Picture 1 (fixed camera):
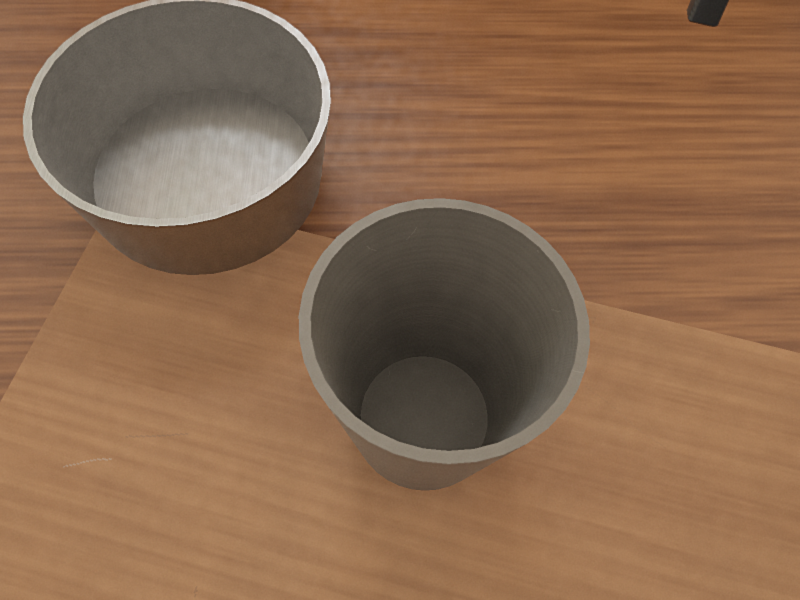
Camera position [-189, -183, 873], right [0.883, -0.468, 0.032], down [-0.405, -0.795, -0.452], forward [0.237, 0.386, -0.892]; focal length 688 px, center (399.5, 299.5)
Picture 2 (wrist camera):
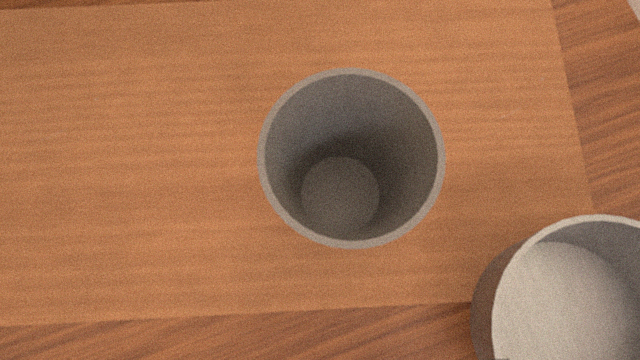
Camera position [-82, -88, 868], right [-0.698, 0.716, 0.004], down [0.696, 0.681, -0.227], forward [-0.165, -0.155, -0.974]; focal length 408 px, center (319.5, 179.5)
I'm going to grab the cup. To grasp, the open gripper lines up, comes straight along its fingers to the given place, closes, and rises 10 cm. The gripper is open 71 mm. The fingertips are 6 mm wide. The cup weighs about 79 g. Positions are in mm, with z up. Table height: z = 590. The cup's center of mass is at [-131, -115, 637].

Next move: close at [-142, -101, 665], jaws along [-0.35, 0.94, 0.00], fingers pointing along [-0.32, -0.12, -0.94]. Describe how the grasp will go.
It's held firmly, and lifts cleanly.
